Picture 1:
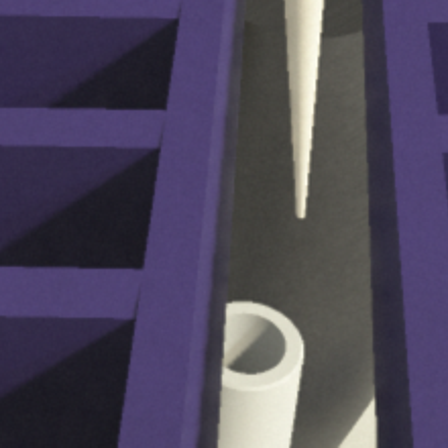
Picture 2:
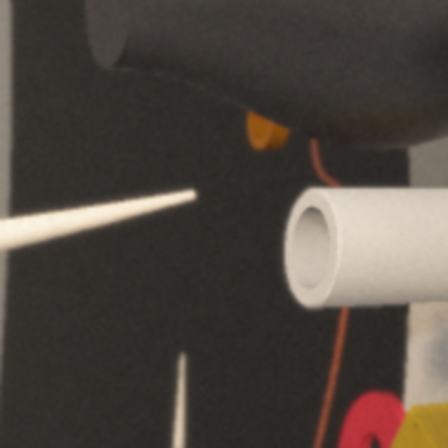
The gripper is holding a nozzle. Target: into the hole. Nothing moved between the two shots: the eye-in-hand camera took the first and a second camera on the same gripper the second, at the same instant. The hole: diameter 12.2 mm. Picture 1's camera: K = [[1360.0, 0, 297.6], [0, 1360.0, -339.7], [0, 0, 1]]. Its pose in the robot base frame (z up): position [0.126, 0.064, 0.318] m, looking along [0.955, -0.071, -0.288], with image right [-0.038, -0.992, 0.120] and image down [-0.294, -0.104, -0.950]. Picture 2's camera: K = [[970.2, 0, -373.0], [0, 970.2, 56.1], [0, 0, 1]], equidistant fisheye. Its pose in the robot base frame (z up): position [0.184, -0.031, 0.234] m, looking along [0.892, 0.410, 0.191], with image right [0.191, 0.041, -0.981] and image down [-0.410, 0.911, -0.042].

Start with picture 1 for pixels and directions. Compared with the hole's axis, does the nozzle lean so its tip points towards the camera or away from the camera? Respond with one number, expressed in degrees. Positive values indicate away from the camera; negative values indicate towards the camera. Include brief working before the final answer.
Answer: Tip at (300, 215)
30 mm back along its center line: (302, 70)
If it were straight, that would be at (325, 44)
The difference has a component of 24.6 px towards the camera
At about 3.9 px/mm, that's 24.6 / 3.9 = 6.3 mm
Its rear end leans asin(6.3 / 30) = 12° that way, so its tip points away from the camera
So: 12
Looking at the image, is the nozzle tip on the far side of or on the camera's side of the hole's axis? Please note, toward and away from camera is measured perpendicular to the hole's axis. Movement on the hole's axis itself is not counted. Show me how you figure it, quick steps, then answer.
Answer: Picture 1: tip at (300, 215), hole at (247, 342)
Picture 2: tip at (192, 195), hole at (310, 247)
Let g be the gap along the axis, d the offset away from picture 1's camera, and s the offset to the right in picture 1
s ≈ 5.4 mm
In picture 1 it looks 18.4 mm out along the axis: 0.73 g + 0.69 d - 0.01 s = 18.4
In picture 2 it looks -7.6 mm across the axis (down is positive): -0.67 d - 0.75 s = -7.6
Solving: g = 20.3 mm, d = 5.3 mm
So: Far side
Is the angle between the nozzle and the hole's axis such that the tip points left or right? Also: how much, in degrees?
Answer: Right, 5°
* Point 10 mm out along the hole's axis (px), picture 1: (254, 289)
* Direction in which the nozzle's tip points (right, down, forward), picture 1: [-0.01, 0.88, 0.48]
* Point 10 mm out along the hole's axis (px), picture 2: (253, 248)
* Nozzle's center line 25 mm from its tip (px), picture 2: (37, 228)
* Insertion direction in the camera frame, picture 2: [0.98, 0.04, -0.19]
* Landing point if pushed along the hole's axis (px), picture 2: (310, 196)
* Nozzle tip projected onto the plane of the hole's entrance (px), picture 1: (285, 322)
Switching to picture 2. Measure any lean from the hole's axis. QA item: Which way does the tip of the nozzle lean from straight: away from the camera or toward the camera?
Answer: The tip leans 6° away from the camera.
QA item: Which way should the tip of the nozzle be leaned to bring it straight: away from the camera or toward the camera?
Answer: The tip should be leaned 6° toward the camera.
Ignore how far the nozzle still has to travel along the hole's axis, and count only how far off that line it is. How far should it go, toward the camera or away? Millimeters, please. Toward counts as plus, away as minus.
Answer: +0.6 mm
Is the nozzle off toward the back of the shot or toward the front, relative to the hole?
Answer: Toward the back
